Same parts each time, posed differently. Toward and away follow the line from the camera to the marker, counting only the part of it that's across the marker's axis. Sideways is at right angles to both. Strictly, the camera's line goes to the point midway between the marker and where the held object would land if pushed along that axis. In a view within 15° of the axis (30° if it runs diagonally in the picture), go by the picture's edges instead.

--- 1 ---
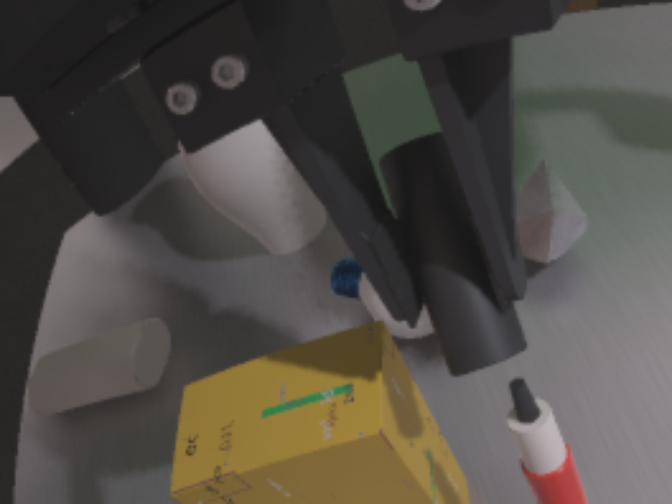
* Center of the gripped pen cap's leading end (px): x=489, y=361
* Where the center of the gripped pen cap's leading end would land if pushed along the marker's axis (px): x=500, y=387
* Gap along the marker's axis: 6.8 mm

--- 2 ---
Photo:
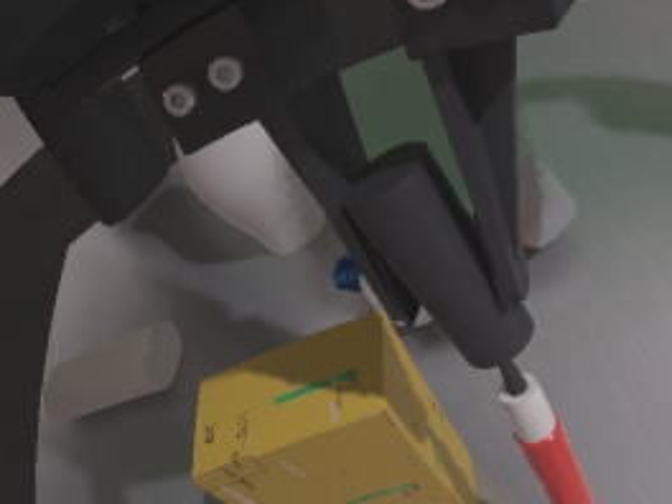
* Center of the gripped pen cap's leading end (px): x=498, y=338
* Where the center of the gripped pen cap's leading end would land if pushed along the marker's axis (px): x=513, y=371
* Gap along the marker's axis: 9.4 mm

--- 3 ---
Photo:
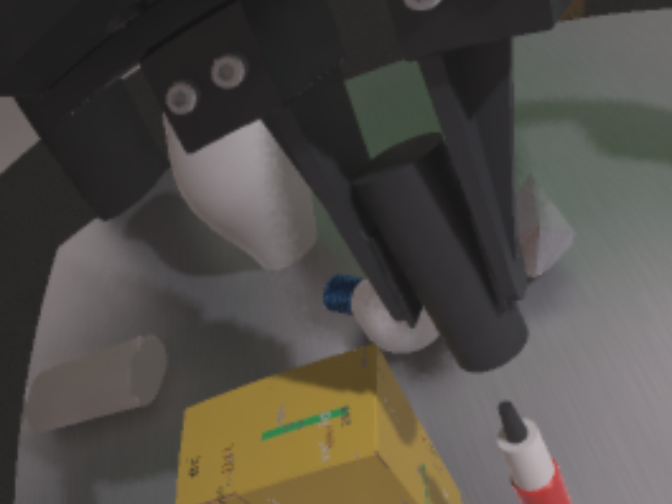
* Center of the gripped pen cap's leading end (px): x=492, y=345
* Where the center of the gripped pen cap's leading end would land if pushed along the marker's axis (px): x=508, y=386
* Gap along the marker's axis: 11.3 mm

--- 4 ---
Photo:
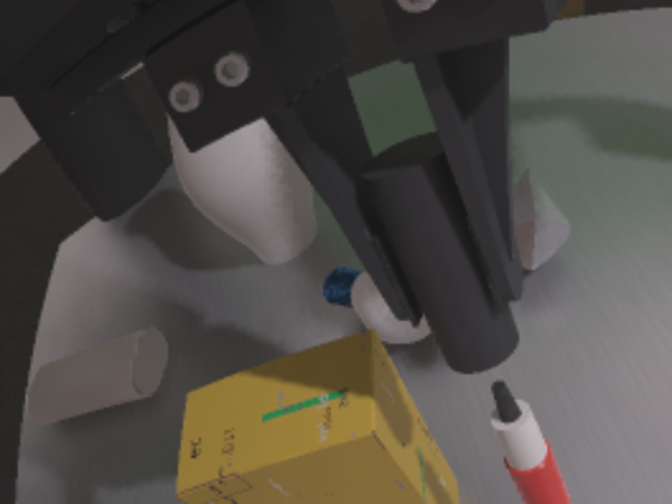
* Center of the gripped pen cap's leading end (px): x=482, y=347
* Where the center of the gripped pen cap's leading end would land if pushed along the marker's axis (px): x=498, y=385
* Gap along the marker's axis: 10.8 mm

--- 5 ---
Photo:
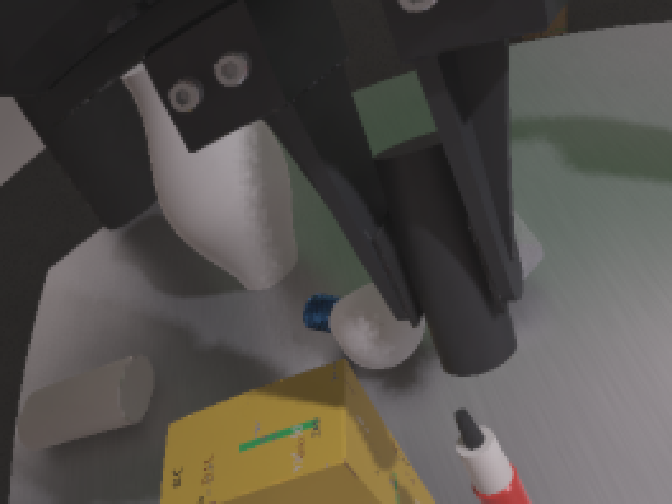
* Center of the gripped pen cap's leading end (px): x=479, y=354
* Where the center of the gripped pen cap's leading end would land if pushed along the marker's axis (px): x=501, y=407
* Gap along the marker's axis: 14.9 mm

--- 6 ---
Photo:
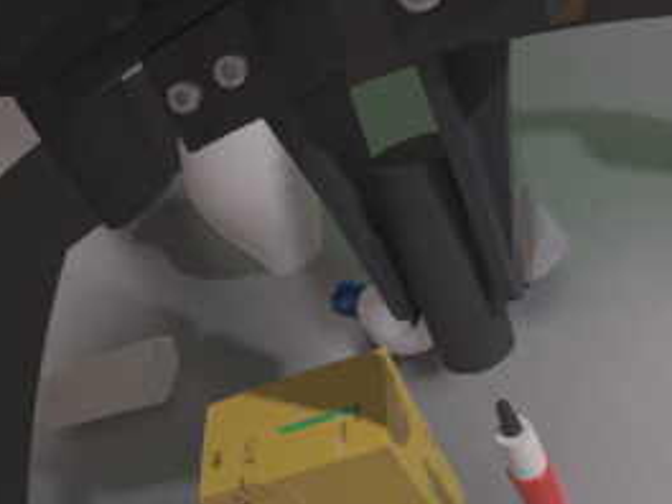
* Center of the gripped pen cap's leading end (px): x=477, y=348
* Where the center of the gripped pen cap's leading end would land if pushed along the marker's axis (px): x=507, y=418
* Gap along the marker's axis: 20.8 mm
